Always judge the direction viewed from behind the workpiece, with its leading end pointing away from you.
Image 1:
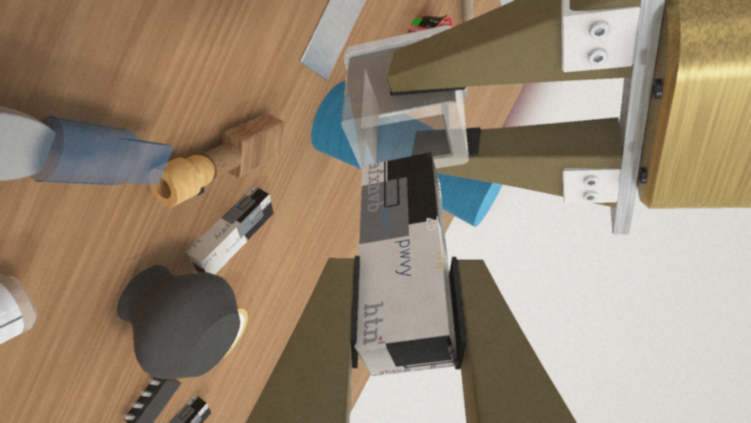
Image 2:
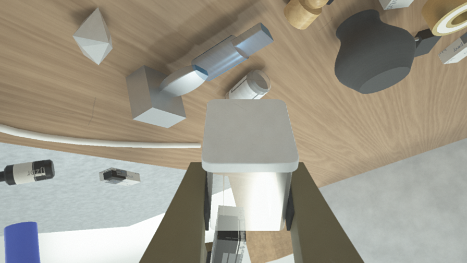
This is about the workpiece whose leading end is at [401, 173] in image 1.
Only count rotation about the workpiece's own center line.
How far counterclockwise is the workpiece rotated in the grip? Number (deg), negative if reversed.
15

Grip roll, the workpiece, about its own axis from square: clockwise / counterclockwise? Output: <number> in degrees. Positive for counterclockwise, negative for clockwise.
15
